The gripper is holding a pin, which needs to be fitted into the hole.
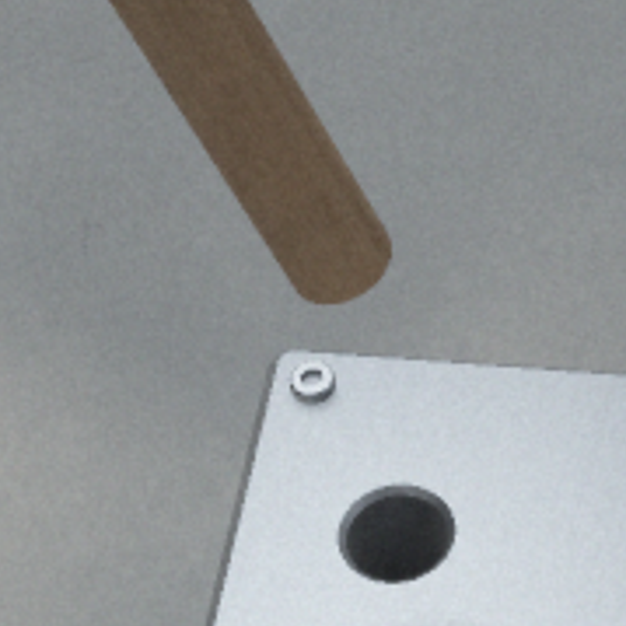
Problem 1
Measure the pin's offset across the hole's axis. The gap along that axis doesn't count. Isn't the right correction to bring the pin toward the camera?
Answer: Yes
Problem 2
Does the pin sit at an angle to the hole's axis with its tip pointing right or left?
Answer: right
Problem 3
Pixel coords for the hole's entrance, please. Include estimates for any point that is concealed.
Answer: [396, 533]
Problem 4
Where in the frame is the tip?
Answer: [341, 260]
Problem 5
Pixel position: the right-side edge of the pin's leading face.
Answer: [391, 242]
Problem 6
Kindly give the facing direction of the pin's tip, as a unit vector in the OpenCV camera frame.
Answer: [0.29, 0.60, 0.74]
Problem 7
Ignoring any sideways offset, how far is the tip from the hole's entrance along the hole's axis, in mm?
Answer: 40 mm
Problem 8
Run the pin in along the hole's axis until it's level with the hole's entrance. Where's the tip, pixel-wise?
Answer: [387, 507]
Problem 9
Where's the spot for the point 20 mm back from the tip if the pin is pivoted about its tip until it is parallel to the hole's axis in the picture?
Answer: [314, 116]
